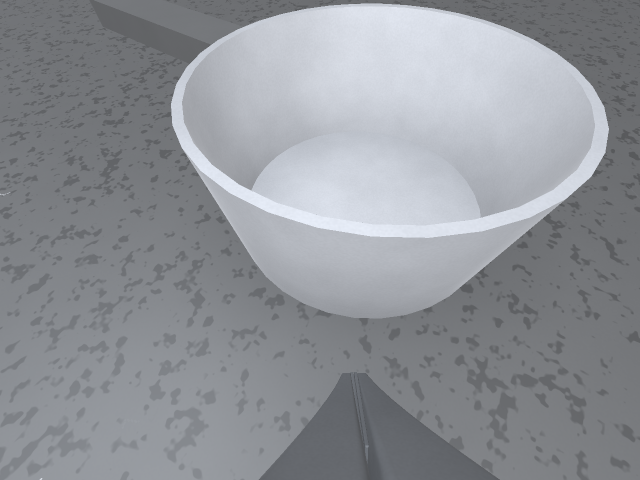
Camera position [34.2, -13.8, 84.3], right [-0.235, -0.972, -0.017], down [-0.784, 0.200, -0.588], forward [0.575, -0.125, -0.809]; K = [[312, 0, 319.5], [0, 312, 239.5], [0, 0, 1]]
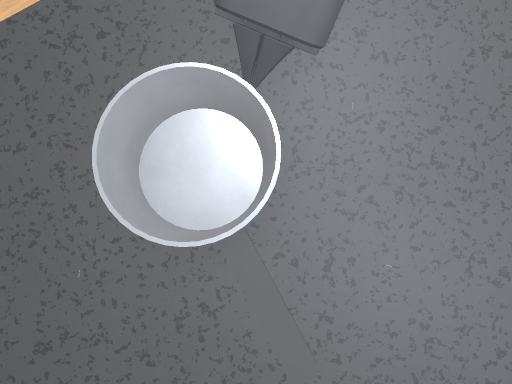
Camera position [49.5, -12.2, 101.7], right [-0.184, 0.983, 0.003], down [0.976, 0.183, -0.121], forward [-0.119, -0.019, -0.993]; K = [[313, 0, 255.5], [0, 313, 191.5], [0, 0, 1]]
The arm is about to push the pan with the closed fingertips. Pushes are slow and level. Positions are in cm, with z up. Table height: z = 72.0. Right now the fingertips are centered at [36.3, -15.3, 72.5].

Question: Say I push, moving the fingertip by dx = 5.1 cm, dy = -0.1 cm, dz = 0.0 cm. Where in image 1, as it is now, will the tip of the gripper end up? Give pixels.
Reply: [321, 262]

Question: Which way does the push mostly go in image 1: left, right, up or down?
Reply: up

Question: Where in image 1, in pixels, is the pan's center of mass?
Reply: [353, 161]

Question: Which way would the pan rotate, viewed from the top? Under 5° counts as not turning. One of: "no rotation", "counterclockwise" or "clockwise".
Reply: clockwise
